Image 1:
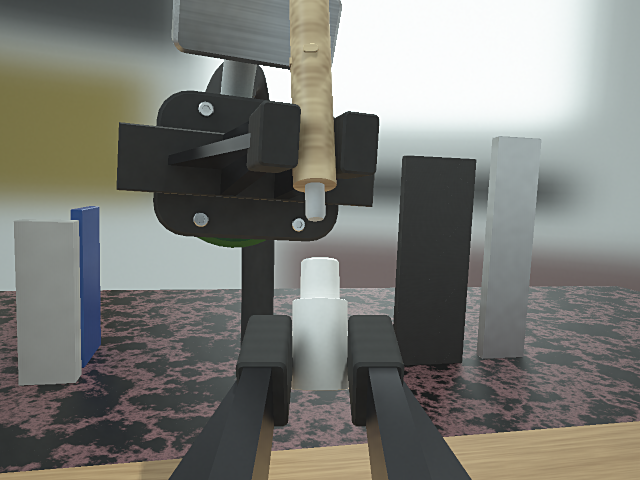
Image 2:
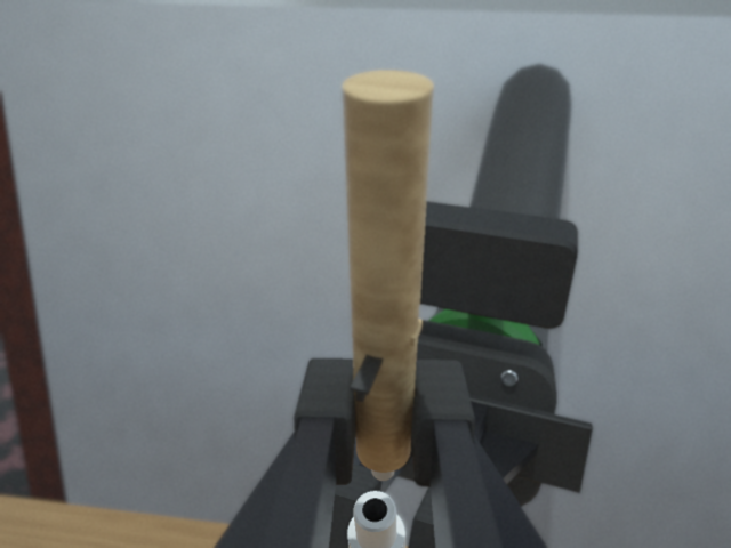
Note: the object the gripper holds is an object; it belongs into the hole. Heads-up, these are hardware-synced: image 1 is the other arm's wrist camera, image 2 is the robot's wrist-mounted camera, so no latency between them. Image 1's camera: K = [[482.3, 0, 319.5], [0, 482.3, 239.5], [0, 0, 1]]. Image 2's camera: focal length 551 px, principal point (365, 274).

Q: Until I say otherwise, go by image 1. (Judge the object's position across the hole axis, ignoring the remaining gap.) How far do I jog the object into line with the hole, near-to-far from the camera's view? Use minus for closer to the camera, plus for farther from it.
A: +3 mm

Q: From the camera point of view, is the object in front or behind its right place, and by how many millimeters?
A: In front, 3 mm

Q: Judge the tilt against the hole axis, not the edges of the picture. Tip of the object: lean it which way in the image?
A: Left

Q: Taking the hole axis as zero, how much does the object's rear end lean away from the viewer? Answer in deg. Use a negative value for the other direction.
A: 0

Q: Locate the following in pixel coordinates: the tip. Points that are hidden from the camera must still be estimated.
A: (315, 219)

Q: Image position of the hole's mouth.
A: (320, 260)

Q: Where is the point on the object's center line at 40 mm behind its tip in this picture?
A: (310, 39)

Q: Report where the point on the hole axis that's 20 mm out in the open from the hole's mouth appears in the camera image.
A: (320, 165)

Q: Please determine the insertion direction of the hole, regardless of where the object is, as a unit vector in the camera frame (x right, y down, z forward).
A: [0.00, 0.97, -0.24]

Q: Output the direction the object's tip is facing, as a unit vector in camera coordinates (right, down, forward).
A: [0.03, 0.97, -0.23]

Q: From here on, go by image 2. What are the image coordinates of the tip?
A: (383, 472)

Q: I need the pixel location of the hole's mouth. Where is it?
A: (374, 509)

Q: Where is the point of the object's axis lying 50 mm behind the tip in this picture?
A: (386, 218)

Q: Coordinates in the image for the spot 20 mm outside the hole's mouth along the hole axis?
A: (370, 439)

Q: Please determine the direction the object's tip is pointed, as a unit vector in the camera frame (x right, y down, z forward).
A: [0.01, 0.79, 0.62]

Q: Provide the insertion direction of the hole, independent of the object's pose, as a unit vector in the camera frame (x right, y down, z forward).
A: [0.05, 0.79, 0.61]

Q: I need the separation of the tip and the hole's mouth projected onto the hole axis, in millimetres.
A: 8 mm

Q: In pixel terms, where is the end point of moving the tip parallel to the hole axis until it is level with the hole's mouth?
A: (384, 497)

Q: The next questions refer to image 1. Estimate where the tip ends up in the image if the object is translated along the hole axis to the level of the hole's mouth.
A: (315, 258)

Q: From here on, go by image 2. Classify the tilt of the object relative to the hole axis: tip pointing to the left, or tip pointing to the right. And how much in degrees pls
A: left, 2°

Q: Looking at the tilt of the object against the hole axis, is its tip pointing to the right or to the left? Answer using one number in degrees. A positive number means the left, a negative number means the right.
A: +2

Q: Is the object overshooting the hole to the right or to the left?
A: right

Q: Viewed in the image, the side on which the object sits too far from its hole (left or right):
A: Right
